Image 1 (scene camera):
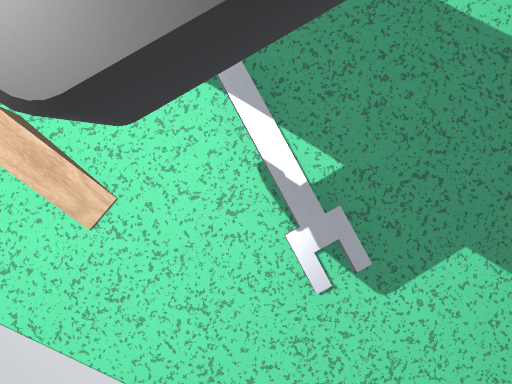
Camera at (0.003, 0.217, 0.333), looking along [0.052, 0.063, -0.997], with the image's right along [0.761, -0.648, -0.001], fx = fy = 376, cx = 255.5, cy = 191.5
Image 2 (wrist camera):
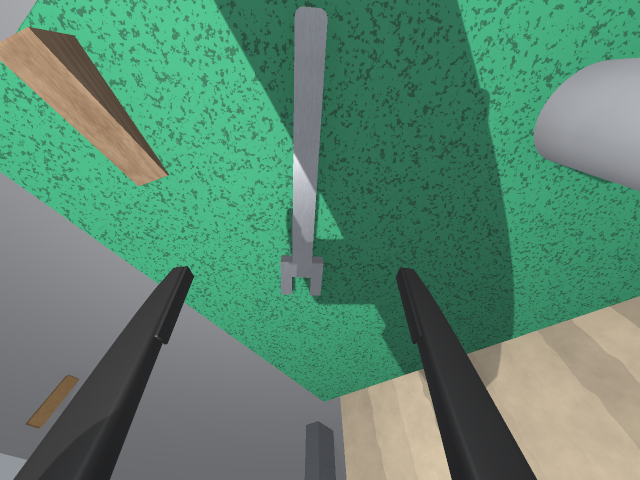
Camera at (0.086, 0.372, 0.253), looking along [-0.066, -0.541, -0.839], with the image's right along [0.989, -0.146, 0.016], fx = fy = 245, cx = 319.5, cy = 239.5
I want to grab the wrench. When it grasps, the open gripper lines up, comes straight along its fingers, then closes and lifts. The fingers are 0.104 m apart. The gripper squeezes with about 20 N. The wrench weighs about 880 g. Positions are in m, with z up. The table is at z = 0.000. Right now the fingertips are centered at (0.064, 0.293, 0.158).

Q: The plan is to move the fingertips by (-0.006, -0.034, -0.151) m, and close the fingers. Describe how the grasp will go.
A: It's held firmly, and lifts cleanly.

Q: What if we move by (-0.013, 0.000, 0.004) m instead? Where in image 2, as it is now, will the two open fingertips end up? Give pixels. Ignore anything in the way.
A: (162, 279) and (372, 280)
